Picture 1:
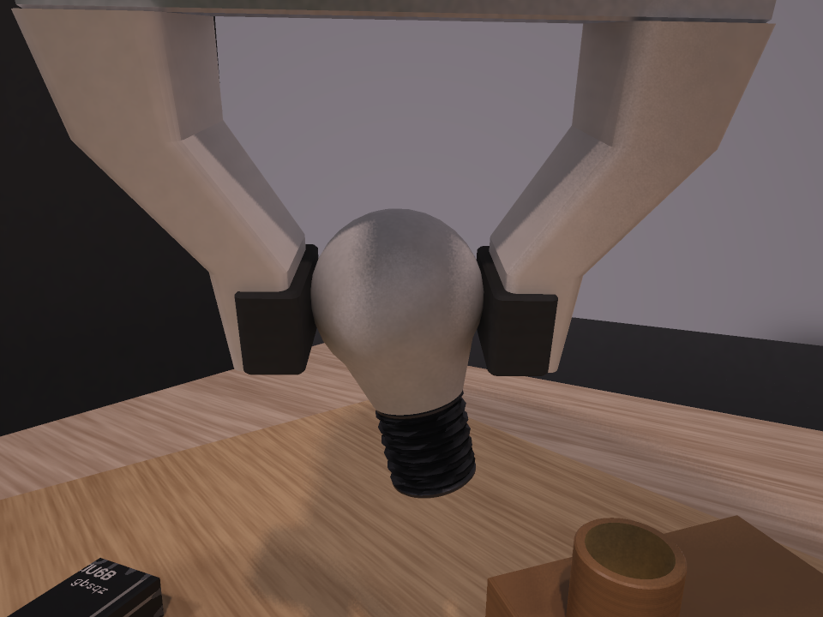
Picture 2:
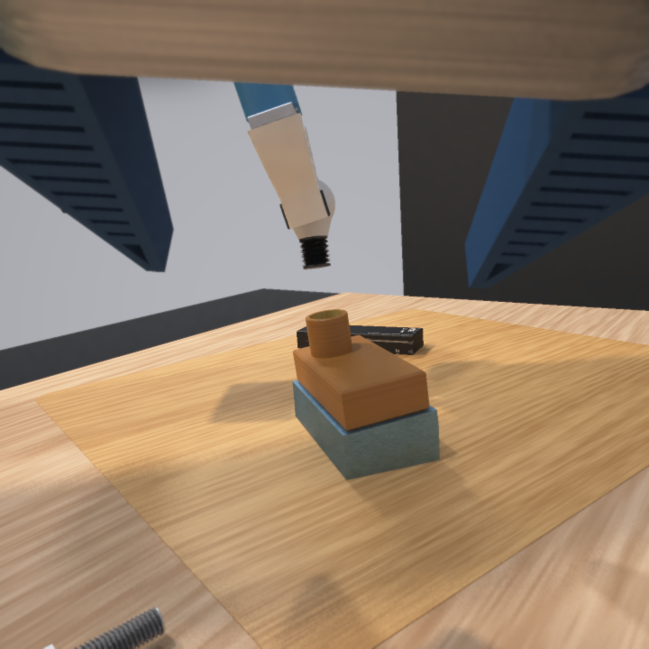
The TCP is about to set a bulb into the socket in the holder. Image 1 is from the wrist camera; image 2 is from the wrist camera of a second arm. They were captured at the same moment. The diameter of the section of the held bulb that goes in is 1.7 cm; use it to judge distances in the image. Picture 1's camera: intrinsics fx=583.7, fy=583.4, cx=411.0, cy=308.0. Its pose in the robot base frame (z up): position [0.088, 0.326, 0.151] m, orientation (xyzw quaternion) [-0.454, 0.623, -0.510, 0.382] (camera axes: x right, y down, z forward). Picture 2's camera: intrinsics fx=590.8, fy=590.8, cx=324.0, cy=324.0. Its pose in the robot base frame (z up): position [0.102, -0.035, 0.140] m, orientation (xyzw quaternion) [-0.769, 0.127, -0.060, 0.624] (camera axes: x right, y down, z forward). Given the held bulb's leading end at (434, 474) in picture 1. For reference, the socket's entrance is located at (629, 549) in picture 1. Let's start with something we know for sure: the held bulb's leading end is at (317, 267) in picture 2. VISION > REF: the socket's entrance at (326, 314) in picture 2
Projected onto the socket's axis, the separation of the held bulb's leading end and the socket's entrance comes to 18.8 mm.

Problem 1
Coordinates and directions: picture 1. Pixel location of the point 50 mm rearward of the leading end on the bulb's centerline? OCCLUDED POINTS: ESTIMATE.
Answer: (381, 216)
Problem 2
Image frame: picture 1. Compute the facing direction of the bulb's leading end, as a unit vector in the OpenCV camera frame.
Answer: [0.19, 0.95, 0.25]
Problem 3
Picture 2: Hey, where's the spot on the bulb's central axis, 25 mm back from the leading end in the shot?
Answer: (311, 224)
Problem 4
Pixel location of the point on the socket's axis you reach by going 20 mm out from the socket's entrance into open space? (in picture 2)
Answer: (320, 276)
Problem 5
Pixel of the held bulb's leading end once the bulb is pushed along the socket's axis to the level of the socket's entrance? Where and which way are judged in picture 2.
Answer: (321, 299)
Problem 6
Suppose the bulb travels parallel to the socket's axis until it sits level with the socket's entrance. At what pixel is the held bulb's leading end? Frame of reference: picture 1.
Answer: (431, 558)
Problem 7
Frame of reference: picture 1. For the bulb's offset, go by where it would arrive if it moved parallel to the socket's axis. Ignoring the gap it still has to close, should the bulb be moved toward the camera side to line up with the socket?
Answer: No
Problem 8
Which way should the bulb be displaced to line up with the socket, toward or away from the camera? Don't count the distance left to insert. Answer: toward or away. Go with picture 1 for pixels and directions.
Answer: away
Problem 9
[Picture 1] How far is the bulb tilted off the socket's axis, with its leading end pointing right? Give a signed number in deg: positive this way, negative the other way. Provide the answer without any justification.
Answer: 12
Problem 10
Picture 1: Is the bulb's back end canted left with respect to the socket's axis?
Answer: yes
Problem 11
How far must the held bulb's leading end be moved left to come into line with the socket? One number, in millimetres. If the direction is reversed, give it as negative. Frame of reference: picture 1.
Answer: -38.7
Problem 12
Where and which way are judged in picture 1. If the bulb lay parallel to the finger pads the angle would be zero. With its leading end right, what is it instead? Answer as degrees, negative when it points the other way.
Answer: 12
